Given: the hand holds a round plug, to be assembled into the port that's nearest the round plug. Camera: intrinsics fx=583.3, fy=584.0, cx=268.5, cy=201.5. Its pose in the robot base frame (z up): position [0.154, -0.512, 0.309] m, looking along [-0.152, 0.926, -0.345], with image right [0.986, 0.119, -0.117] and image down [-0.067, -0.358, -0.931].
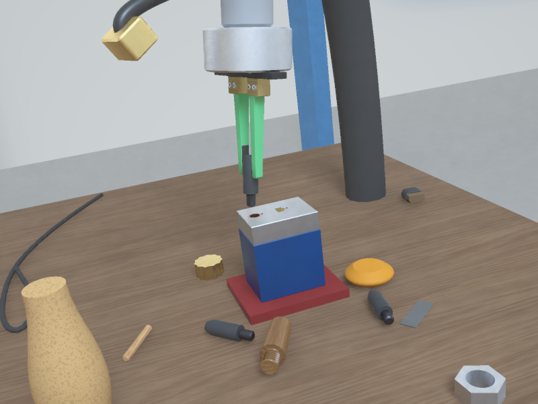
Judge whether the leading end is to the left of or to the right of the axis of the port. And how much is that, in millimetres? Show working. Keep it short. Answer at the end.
Leading end at (251, 206), port at (254, 215)
Gap along the axis ≈ 8.1 mm
Pushed straight in, it lands at (252, 213)
Its miss has a component of 2.1 px left
Scale that way ≈ 0.98 px/mm
Offset = 2.1 / 0.98 = 2.1 mm
Answer: left, 2.1 mm
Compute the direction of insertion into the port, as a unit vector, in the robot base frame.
[0.00, 0.00, -1.00]
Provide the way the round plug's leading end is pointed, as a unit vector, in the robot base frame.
[-0.09, -0.09, -0.99]
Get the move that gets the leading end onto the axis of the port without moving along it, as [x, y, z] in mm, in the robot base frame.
[3.6, -7.0, 0.0]
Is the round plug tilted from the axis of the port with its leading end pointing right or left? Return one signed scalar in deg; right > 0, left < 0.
-6
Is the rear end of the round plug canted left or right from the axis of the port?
right
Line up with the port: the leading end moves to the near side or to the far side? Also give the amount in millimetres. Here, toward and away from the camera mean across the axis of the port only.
Hard to tell from this view: probably between 11.0 mm to the near side and 1.0 mm to the far side. A closer look or another angle would help.
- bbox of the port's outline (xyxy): [249, 213, 259, 217]
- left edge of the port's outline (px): (249, 216)
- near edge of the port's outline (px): (254, 217)
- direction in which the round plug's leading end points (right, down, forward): [0.01, 0.96, 0.27]
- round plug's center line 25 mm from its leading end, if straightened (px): (248, 182)
